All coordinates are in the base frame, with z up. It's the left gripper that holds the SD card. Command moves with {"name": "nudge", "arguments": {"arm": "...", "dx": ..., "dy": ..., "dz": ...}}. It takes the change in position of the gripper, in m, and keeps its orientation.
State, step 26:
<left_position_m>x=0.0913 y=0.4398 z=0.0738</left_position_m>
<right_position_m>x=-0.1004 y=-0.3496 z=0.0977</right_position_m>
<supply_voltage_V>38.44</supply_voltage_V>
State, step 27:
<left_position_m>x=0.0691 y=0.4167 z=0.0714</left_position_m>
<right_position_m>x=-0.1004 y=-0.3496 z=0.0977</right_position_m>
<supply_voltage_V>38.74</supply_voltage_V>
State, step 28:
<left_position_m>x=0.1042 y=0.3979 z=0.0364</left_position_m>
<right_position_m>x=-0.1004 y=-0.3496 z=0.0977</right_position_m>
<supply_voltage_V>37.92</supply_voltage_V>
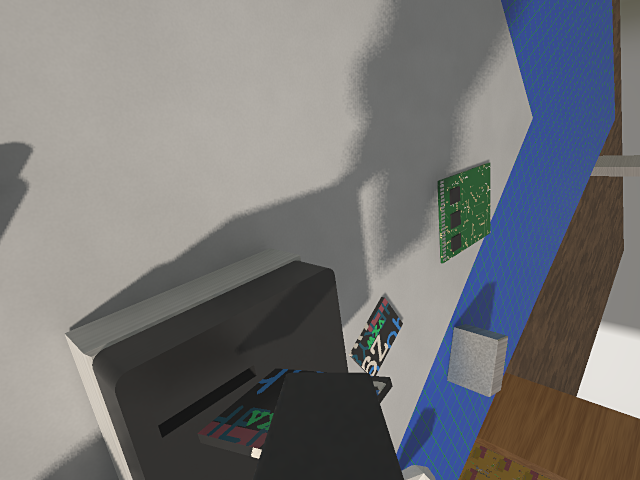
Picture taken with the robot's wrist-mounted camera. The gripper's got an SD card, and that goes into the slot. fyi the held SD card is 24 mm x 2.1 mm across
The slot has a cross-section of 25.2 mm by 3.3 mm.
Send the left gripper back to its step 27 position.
{"name": "nudge", "arguments": {"arm": "left", "dx": -0.0351, "dy": 0.0188, "dz": 0.0350}}

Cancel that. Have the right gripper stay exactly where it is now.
{"name": "nudge", "arguments": {"arm": "right", "dx": 0.0000, "dy": 0.0000, "dz": 0.0000}}
